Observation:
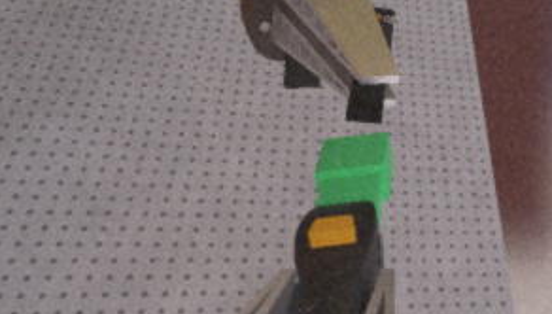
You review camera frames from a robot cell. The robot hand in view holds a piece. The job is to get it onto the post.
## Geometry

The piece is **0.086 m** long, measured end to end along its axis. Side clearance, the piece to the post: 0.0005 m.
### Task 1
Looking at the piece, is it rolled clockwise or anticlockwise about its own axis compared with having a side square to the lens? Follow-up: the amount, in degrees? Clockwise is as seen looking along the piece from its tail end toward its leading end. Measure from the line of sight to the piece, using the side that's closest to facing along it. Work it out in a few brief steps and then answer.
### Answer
Across its leading end, its midline runs from (326, 155) to (390, 148)
Square to the camera, that would run from (326, 147) to (390, 156)
So it's rolled about 16° anticlockwise
Answer: 16° anticlockwise

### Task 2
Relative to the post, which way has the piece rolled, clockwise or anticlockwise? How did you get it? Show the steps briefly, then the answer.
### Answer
Across its leading end, its midline runs from (326, 155) to (390, 148)
Matched to the post, that would run from (326, 148) to (390, 155)
So it's rolled about 14° anticlockwise
Answer: anticlockwise

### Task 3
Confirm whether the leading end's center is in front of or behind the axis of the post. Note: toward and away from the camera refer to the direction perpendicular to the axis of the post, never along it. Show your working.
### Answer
Leading end at (358, 152), post at (364, 116)
Gap along the axis ≈ 29.8 mm
Pushed straight on, it lands at (365, 105)
Its miss has a component of 10.5 px toward the viewer
Scale that way ≈ 2.75 px/mm
Offset = 10.5 / 2.75 = 3.8 mm
Answer: in front

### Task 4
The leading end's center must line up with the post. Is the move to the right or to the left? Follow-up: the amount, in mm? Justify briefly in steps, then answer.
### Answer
Leading end at (358, 152), post at (364, 116)
Gap along the axis ≈ 29.8 mm
Pushed straight on, it lands at (365, 105)
Its miss has a component of 0.1 px to the right
Scale that way ≈ 3.11 px/mm
Offset = 0.1 / 3.11 = 0.0 mm
Answer: 0.0 mm
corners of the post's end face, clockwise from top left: (346, 107), (383, 111), (381, 124), (345, 120)
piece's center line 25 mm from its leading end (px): (350, 202)
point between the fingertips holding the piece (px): (340, 298)
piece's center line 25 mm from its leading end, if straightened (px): (351, 202)
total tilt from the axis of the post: 1°
